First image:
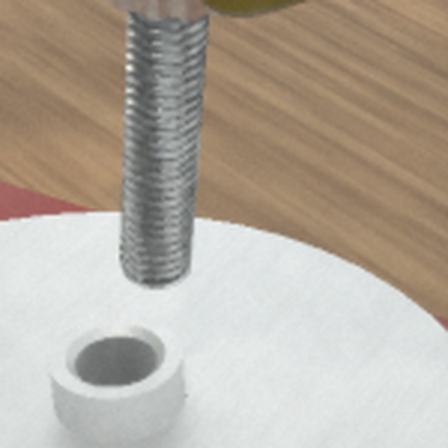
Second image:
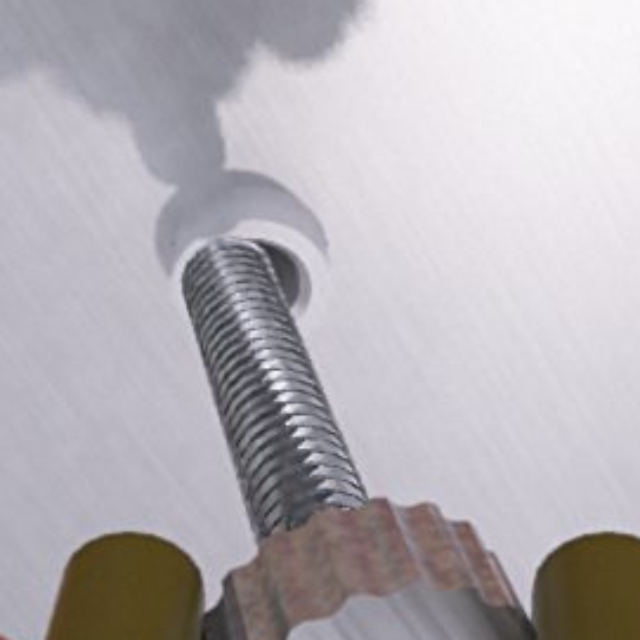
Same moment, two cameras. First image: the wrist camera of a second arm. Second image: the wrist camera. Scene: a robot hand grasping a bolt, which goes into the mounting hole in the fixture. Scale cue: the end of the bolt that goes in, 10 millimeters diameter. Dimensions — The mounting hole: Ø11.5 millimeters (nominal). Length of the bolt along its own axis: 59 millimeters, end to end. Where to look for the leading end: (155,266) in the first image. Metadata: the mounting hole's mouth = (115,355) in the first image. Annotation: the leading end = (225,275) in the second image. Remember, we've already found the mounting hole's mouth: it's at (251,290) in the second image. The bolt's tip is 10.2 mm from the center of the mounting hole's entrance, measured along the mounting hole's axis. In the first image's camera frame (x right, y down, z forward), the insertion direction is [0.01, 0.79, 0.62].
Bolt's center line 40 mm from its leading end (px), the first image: (167,30)
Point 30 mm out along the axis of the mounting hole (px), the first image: (94,171)
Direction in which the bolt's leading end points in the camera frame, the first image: [-0.10, 0.67, 0.73]
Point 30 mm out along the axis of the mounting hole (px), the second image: (252,466)
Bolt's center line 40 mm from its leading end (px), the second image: (317,535)
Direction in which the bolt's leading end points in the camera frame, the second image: [-0.28, -0.34, 0.90]
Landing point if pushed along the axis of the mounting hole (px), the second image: (226,226)
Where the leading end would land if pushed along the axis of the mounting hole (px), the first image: (160,324)

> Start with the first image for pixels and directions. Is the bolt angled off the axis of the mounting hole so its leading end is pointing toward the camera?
No

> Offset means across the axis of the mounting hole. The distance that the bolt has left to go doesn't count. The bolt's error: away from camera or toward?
Away from the camera.

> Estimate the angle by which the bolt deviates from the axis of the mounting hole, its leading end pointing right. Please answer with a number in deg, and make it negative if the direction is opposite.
-5.4

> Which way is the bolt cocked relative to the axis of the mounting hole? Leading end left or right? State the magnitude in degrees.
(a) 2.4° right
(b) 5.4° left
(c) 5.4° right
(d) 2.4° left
b
